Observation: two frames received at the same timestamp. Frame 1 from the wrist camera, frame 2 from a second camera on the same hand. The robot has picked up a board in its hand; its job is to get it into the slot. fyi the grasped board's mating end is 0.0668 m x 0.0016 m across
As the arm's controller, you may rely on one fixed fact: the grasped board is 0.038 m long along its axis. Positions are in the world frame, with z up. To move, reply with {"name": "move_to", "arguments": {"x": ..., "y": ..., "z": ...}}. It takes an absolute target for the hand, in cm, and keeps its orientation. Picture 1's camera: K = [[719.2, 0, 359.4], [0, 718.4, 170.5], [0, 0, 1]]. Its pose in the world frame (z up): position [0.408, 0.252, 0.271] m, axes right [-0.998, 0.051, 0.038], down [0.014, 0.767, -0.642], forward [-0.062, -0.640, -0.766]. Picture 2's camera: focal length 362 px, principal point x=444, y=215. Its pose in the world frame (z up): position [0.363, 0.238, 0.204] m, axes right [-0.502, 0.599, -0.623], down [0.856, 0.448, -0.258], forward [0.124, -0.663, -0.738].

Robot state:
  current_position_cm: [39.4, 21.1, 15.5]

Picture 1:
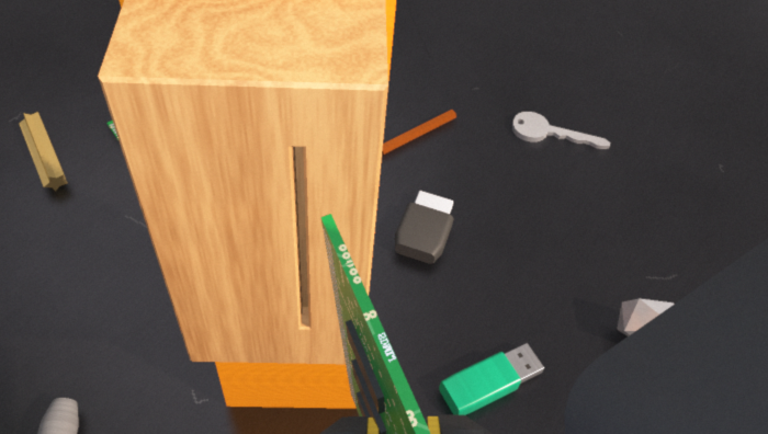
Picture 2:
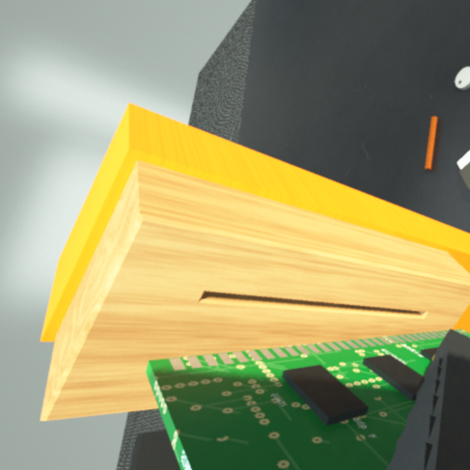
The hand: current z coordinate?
15.5 cm

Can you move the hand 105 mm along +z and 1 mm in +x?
{"name": "move_to", "arguments": {"x": 39.5, "y": 21.1, "z": 26.0}}

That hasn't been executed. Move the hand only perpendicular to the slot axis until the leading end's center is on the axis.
{"name": "move_to", "arguments": {"x": 40.3, "y": 21.1, "z": 14.3}}
